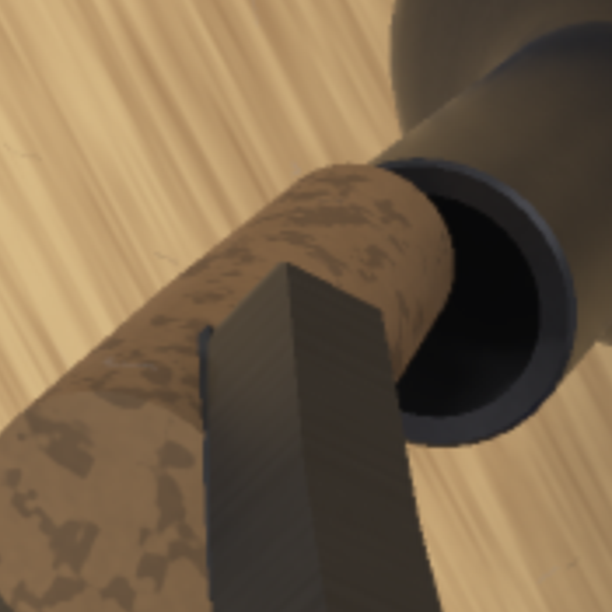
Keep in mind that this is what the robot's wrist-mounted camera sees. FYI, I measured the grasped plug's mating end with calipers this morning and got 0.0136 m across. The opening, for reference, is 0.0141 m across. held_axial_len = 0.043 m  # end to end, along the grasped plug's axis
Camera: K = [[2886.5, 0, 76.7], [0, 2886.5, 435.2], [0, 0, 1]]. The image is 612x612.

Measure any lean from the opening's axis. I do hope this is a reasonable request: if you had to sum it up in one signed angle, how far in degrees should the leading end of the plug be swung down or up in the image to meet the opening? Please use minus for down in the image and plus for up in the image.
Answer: -3°
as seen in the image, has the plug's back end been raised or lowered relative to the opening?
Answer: it's been lowered.
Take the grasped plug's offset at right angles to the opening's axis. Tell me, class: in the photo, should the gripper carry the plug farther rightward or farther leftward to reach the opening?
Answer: It should carry it farther rightward.
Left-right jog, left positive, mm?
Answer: -4.0 mm
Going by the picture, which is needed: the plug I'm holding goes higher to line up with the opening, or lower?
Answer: lower
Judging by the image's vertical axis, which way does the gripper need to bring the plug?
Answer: Down
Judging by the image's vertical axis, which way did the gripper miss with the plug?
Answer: Up
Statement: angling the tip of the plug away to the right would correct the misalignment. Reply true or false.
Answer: true
